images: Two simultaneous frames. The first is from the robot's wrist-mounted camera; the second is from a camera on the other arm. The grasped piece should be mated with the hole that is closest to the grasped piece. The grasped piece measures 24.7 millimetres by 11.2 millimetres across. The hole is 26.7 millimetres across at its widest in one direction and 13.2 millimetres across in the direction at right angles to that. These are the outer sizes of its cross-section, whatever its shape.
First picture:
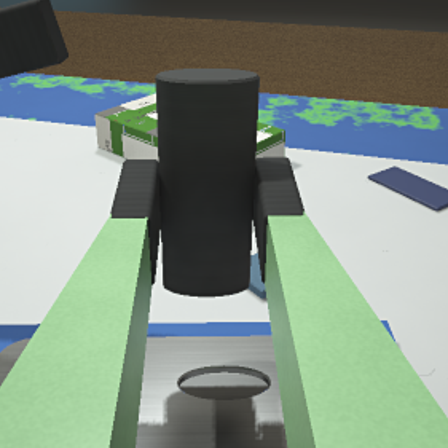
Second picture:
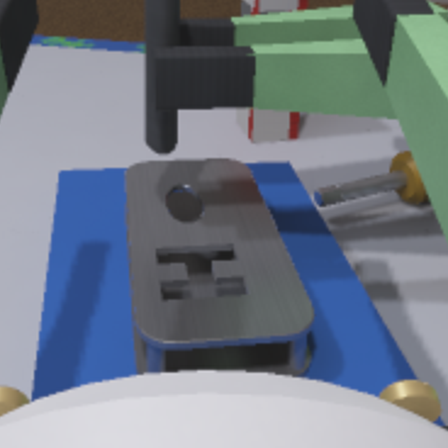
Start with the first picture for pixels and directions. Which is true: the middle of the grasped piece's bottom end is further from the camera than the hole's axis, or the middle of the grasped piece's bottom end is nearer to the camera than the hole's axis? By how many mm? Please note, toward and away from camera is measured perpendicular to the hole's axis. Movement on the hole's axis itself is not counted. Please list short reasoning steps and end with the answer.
The first picture: leading end at (206, 286), hole at (224, 382)
The second picture: leading end at (160, 140), hole at (184, 202)
Let g be the gap along the axis, d the offset away from the first picture's camera, and s the offset to the right in the first picture
s ≈ -5.1 mm
In the first picture it looks 26.3 mm out along the axis: 0.72 g + 0.7 d + 0.01 s = 26.3
In the second picture it looks -8.8 mm across the axis (right is positive): -0.99 d - 0.11 s = -8.8
Solving: g = 27.4 mm, d = 9.5 mm
Final answer: further, 9.5 mm
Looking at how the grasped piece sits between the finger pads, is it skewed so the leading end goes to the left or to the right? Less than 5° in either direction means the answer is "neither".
neither
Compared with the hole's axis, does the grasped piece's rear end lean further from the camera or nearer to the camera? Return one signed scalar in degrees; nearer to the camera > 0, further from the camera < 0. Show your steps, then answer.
If it were straight, the grasped piece would be seen about 54° from end-on
It's seen about 54° from end-on
Its rear end leans 54 - 54 = 0°
Final answer: 0
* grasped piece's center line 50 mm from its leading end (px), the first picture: (207, 119)
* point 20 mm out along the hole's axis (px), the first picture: (224, 329)
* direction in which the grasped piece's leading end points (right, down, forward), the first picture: [0.00, 0.86, 0.51]
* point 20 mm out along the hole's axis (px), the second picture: (185, 153)
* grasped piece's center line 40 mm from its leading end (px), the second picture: (162, 29)
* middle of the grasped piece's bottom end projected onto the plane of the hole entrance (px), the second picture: (159, 210)
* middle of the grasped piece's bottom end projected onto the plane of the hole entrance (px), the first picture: (206, 360)
